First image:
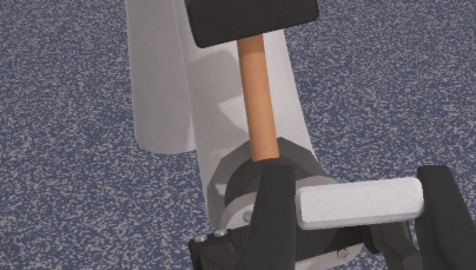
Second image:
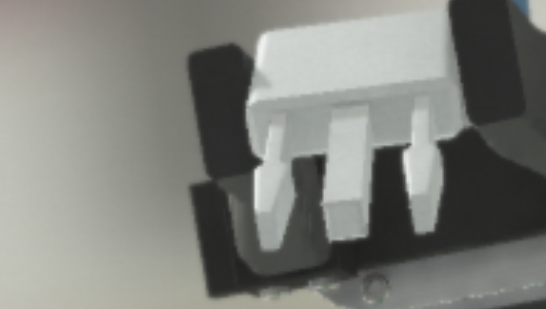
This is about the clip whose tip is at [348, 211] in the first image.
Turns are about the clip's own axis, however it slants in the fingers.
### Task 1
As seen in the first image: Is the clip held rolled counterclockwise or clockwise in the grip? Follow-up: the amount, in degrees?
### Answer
Counterclockwise, 5.2°
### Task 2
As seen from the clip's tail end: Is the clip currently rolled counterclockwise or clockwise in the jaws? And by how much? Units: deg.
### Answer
Counterclockwise, 5.2°
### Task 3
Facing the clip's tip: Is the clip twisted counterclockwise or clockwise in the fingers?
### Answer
Clockwise
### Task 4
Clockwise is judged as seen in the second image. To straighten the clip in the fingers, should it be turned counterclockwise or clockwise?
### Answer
Counterclockwise
